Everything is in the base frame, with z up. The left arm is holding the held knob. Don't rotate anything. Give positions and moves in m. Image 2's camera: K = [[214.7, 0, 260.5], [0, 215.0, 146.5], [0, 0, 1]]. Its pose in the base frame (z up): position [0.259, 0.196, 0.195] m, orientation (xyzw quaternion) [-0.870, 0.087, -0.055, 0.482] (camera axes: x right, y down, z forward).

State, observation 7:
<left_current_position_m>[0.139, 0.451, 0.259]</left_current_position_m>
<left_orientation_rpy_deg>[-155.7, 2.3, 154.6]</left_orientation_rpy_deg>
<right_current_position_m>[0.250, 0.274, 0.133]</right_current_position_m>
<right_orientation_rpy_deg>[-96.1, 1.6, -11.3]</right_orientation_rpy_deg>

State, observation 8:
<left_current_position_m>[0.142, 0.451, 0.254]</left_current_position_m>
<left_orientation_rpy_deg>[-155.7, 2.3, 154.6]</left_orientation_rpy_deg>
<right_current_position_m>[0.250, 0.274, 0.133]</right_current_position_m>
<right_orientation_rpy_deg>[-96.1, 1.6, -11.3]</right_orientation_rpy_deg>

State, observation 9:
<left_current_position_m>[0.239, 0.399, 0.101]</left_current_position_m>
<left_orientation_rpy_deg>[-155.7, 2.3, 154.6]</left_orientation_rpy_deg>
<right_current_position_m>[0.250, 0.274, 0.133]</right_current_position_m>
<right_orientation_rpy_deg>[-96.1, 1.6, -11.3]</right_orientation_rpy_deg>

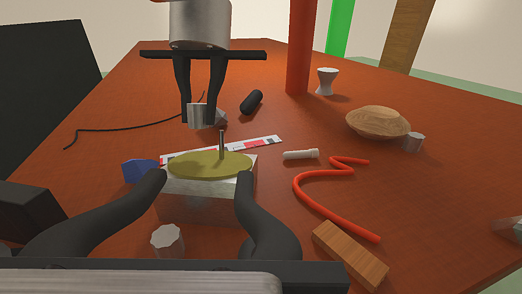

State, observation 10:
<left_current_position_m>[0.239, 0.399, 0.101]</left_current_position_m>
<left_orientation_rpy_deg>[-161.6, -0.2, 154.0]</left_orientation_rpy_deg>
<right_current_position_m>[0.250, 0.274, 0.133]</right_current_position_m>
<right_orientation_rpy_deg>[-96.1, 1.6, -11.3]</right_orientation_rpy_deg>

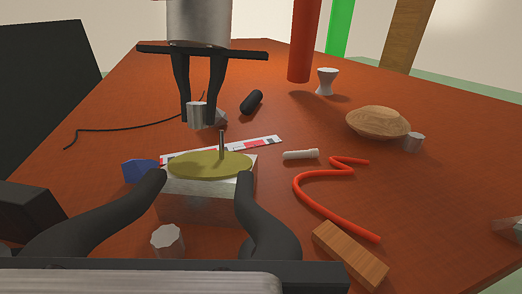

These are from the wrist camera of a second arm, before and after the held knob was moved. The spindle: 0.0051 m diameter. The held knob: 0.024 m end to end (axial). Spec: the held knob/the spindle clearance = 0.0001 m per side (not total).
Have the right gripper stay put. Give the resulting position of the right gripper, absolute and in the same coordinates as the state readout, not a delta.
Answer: [0.250, 0.274, 0.133]

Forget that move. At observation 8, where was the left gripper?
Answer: [0.142, 0.451, 0.254]

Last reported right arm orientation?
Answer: [-96.1, 1.6, -11.3]
